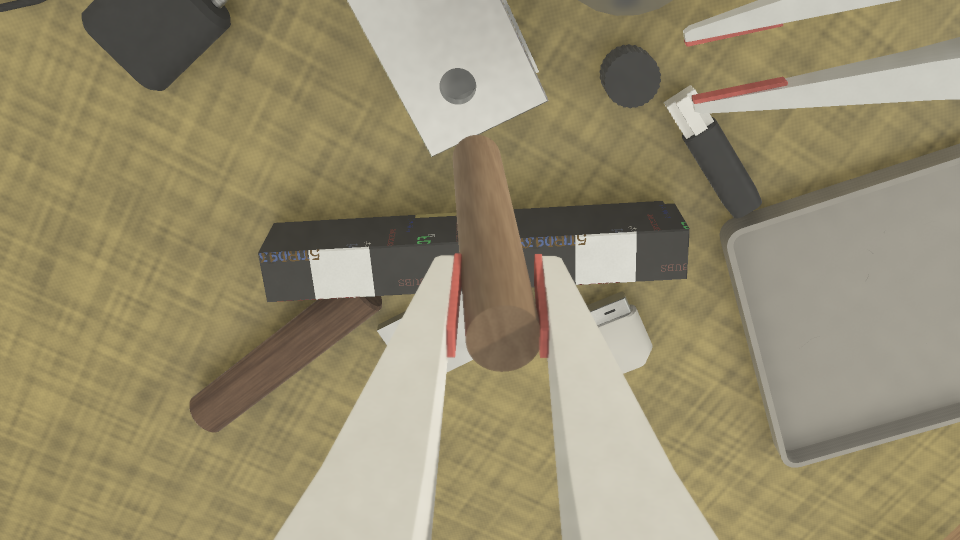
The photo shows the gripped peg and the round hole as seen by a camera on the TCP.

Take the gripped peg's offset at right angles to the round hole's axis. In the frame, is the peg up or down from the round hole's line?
It's up from the line in the frame.
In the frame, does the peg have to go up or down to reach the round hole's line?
It has to go down in the frame.
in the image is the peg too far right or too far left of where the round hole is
too far right
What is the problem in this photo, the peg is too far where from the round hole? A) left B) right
B
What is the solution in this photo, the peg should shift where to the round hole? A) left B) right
A
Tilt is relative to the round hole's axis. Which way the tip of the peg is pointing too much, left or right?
It points too much to the left.
